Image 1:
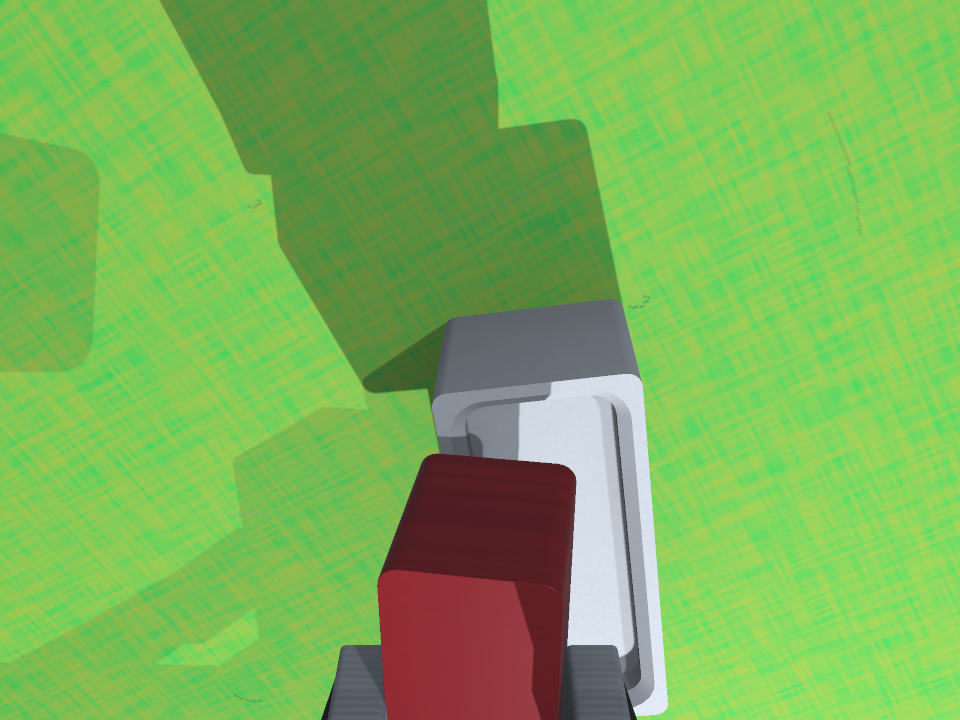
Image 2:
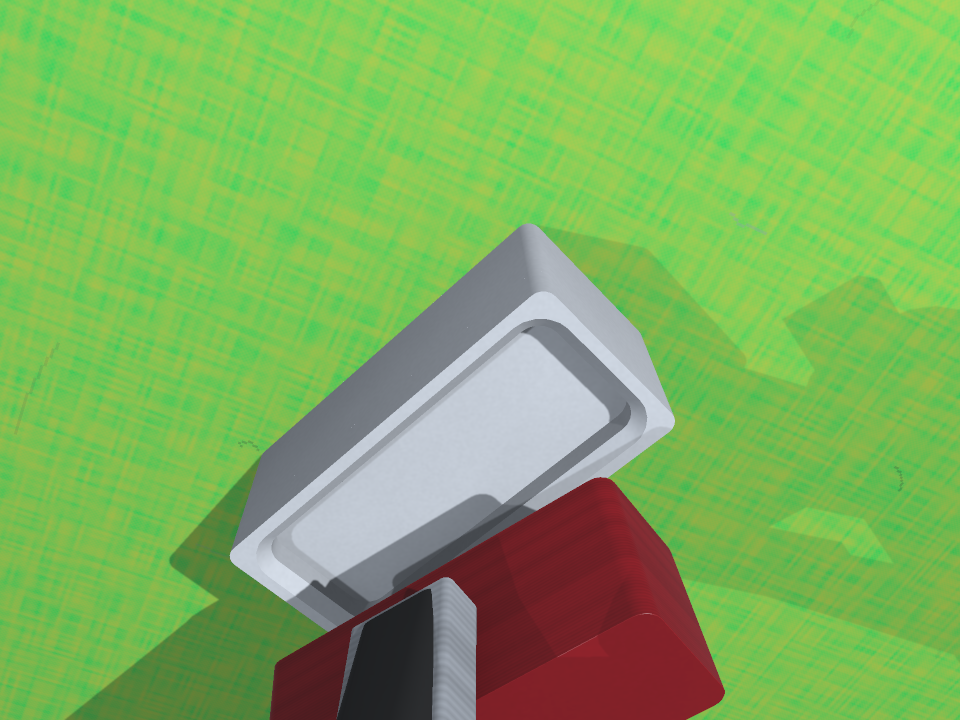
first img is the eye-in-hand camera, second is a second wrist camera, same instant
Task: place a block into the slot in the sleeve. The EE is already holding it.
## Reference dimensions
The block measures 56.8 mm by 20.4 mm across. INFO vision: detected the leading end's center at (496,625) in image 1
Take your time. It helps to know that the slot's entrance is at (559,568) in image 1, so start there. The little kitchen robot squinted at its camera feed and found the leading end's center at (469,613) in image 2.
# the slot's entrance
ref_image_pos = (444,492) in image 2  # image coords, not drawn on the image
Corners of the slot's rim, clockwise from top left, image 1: (460,416), (615,399), (644,698), (512,708)
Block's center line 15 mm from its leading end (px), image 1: (480,708)
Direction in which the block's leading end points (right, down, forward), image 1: [0.15, -0.45, 0.88]
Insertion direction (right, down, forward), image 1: [0.04, -0.44, 0.90]
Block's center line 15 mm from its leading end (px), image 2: (481,703)
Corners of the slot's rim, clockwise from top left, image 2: (259,557), (541,322), (643,422), (364,633)
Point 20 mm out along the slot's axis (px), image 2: (444,582)
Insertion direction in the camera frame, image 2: [-0.03, -0.46, 0.89]
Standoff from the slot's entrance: 15.9 mm
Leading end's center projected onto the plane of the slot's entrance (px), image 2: (468,540)
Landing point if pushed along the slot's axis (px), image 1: (498,554)
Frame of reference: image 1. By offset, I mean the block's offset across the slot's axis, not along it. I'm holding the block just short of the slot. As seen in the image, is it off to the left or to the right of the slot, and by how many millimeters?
To the left, 9.6 mm
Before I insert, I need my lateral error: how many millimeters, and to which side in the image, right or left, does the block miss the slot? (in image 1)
9.6 mm, left
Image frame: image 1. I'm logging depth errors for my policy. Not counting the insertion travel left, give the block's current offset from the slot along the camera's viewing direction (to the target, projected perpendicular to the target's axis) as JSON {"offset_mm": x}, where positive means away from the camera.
{"offset_mm": -2.9}
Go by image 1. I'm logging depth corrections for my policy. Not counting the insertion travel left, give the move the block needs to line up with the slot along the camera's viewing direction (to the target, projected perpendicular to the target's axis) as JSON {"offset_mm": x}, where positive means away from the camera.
{"offset_mm": 2.9}
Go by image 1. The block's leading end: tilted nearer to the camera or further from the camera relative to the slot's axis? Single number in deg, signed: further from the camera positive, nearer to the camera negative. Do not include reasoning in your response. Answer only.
-0.7
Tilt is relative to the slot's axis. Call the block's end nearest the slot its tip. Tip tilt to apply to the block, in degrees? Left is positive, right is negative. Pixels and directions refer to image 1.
+6.7°
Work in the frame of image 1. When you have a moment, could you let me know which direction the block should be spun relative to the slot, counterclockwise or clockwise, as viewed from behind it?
Counterclockwise
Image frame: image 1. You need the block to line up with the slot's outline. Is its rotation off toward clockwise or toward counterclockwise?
It's off toward clockwise.
